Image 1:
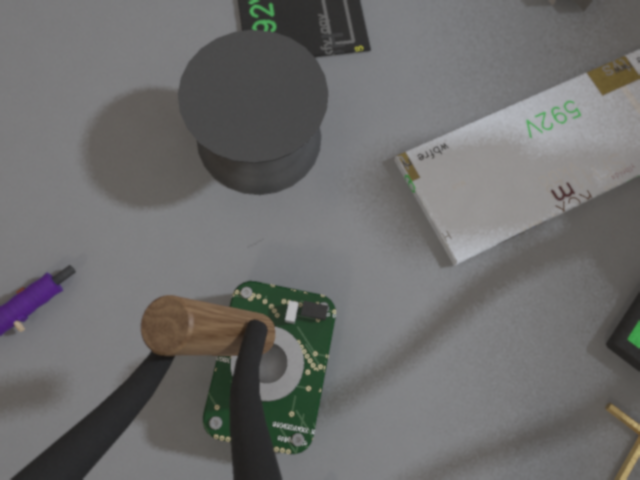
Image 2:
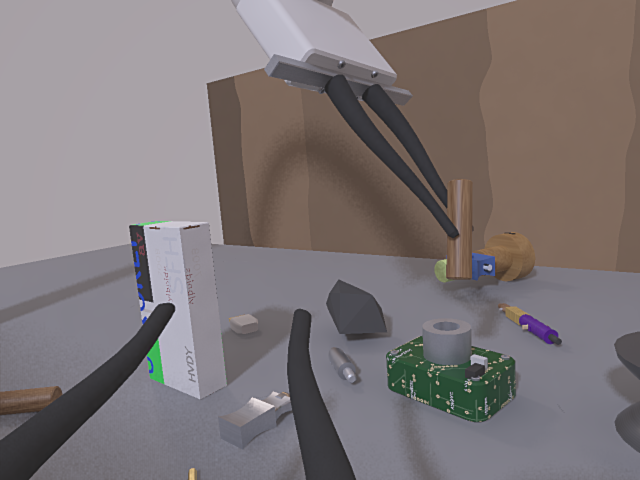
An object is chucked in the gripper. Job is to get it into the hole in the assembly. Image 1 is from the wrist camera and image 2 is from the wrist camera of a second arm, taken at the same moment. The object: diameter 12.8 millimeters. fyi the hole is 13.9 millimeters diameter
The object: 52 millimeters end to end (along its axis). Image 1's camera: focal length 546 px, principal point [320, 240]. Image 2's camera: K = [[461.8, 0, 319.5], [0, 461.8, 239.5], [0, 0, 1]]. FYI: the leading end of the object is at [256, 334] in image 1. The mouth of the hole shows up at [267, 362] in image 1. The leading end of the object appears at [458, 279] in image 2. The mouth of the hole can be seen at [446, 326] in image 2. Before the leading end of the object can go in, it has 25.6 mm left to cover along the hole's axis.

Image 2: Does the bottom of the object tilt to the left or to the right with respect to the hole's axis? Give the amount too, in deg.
Left, 2°

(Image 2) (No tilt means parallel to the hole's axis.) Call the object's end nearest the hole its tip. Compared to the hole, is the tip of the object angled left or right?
Left.

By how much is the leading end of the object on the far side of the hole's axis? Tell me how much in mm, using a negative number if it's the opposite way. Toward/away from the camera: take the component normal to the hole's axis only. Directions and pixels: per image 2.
-0.2

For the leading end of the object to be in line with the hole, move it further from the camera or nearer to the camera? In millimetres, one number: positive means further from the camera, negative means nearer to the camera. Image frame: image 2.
0.2

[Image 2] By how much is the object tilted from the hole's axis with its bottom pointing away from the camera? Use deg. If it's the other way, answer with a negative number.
-18

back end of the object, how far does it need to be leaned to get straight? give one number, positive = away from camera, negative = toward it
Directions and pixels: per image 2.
-18°

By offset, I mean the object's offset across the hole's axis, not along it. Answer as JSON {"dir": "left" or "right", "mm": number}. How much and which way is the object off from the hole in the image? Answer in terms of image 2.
{"dir": "right", "mm": 6.9}

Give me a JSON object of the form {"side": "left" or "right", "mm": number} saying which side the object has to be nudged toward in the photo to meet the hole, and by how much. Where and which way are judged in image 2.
{"side": "left", "mm": 6.9}
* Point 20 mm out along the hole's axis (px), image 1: [264, 358]
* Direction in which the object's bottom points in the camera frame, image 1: [0.27, 0.20, 0.94]
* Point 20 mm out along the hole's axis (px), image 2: [445, 289]
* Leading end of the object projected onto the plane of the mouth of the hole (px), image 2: [460, 326]
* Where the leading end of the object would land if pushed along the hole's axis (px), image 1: [261, 343]
